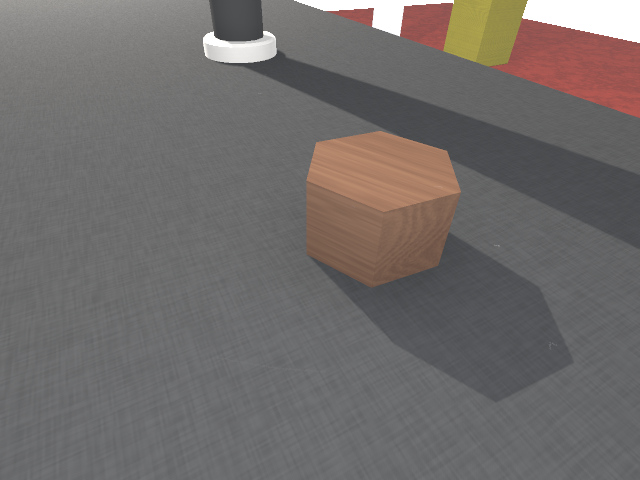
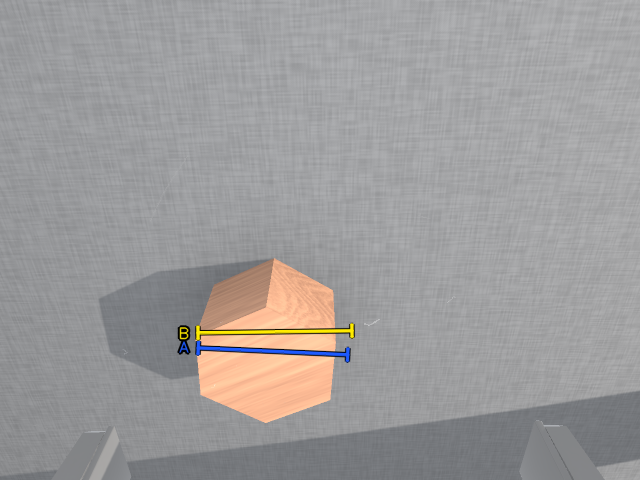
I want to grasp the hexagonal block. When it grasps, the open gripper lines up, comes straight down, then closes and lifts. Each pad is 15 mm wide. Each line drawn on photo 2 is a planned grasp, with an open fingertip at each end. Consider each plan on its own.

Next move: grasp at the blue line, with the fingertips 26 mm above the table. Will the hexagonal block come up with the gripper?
Yes.

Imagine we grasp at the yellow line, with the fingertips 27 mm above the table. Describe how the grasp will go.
It's held firmly, and lifts cleanly.
